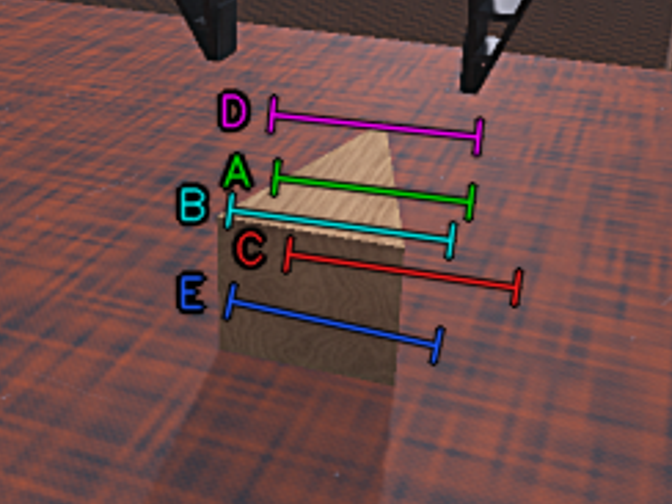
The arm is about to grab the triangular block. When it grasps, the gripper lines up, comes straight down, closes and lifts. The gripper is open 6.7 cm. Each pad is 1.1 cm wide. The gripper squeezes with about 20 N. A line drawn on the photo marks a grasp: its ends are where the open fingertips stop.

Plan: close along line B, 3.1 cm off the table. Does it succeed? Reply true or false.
true
